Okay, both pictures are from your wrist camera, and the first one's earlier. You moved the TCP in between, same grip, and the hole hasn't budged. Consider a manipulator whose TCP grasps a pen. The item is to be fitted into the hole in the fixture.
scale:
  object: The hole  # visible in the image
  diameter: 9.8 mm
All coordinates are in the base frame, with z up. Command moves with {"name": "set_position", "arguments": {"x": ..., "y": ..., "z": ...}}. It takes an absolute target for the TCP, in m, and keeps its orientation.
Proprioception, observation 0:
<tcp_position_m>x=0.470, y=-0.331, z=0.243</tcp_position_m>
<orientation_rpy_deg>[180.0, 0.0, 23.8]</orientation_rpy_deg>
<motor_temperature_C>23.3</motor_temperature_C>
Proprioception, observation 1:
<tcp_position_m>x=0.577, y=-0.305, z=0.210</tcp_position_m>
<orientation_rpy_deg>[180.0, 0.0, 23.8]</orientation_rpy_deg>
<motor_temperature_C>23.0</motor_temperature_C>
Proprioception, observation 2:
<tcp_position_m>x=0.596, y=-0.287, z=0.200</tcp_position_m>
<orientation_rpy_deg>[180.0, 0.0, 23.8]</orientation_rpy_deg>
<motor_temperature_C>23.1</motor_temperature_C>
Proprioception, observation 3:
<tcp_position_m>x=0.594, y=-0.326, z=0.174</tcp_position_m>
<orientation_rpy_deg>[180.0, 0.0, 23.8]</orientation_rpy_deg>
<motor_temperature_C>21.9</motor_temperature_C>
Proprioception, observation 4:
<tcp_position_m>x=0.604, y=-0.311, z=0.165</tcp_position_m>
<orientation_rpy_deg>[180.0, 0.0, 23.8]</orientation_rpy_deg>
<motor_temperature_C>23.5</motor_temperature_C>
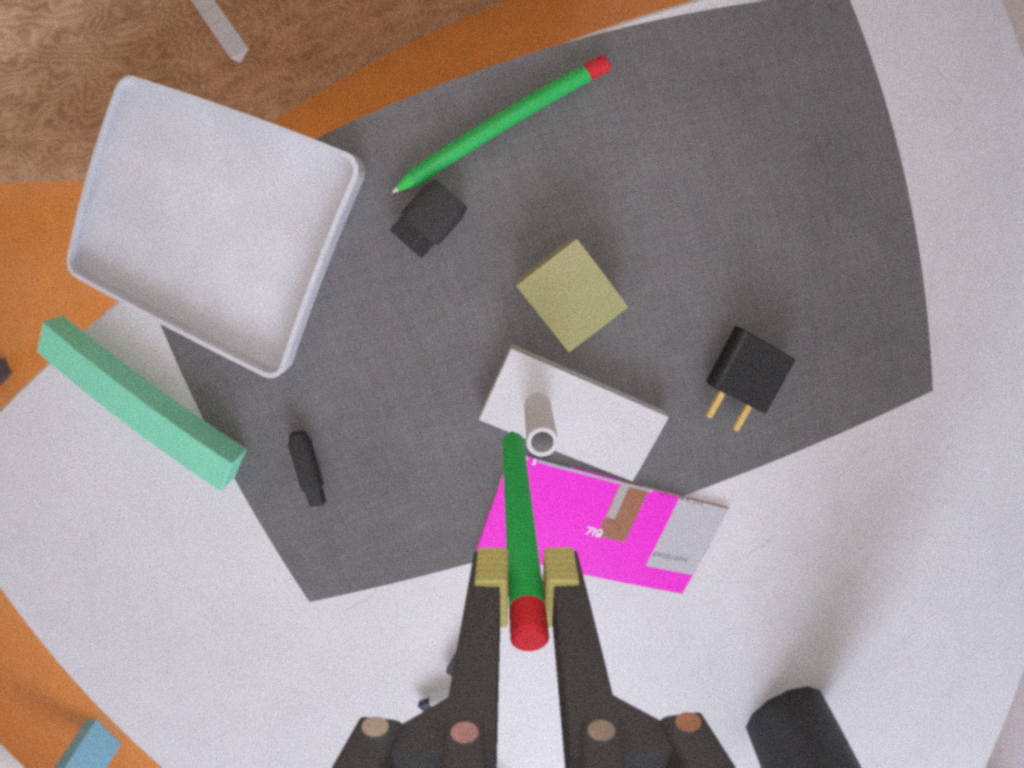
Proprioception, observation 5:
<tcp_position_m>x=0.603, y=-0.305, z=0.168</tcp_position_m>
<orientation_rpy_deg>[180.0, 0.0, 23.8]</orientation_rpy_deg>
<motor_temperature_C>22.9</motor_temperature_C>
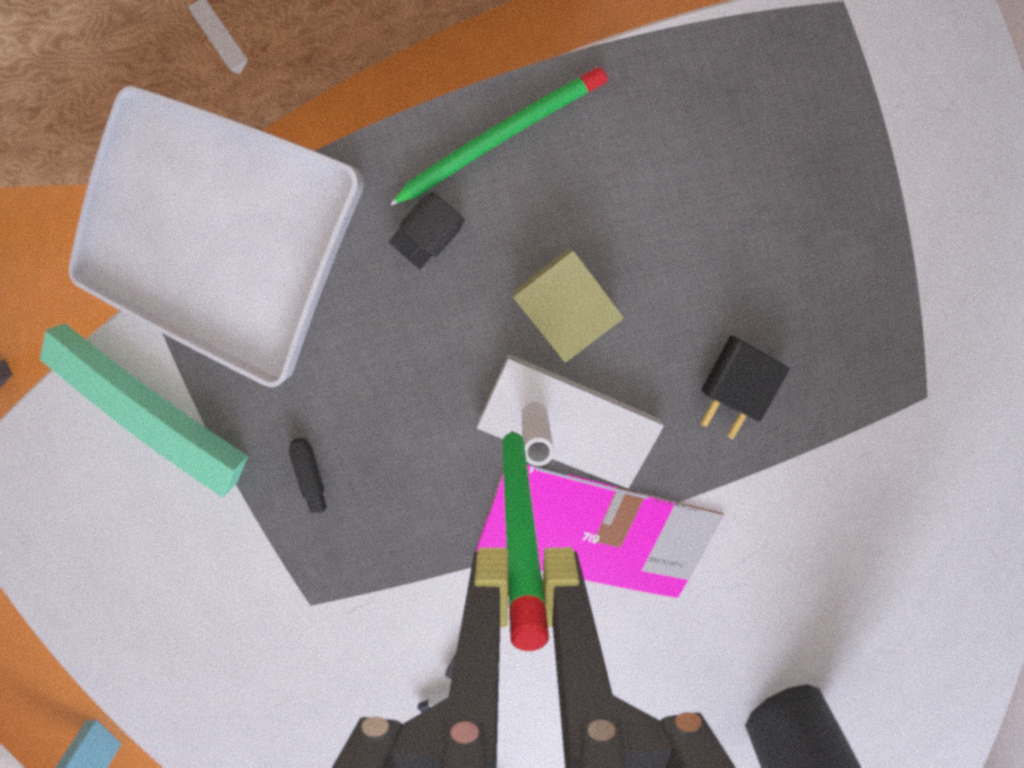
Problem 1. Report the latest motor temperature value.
22.9 C
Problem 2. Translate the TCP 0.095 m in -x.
{"name": "set_position", "arguments": {"x": 0.508, "y": -0.305, "z": 0.168}}
